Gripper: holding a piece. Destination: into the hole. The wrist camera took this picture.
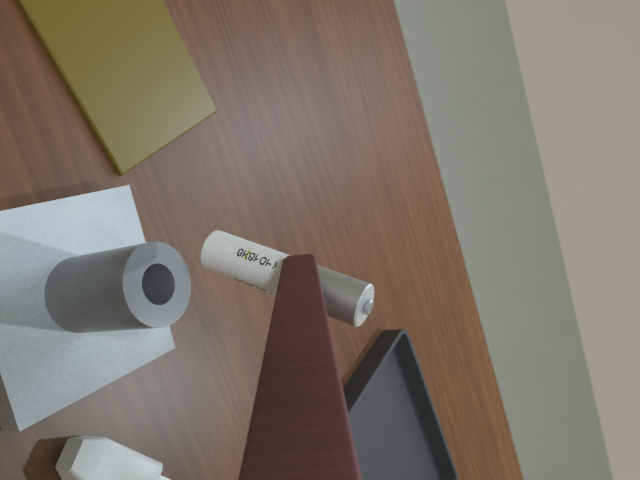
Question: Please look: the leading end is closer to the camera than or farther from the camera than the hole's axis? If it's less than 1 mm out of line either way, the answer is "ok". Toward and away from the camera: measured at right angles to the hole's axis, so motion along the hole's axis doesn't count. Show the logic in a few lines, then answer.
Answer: Leading end at (212, 249), hole at (158, 284)
Gap along the axis ≈ 13.9 mm
Pushed straight in, it lands at (175, 255)
Its miss has a component of 20.6 px farther from the camera
Scale that way ≈ 2.88 px/mm
Offset = 20.6 / 2.88 = 7.2 mm
Answer: Farther
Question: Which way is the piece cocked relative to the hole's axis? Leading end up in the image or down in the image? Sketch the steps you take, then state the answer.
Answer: Leading end at (212, 249)
30 mm back along its center line: (312, 286)
If it were straight, that would be at (305, 233)
The difference has a component of 53.8 px down in the image
At about 4.24 px/mm, that's 53.8 / 4.24 = 12.7 mm
Its rear end leans asin(12.7 / 30) = 25° that way, so its leading end points up in the image
Answer: Up
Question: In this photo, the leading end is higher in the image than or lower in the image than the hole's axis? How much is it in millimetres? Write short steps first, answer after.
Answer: Leading end at (212, 249), hole at (158, 284)
Gap along the axis ≈ 13.9 mm
Pushed straight in, it lands at (175, 255)
Its miss has a component of 26.3 px up in the image
Scale that way ≈ 3.73 px/mm
Offset = 26.3 / 3.73 = 7.1 mm
Answer: 7.1 mm higher
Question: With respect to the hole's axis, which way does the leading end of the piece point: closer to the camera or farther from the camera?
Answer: Closer
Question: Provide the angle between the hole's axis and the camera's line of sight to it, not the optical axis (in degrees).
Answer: 41
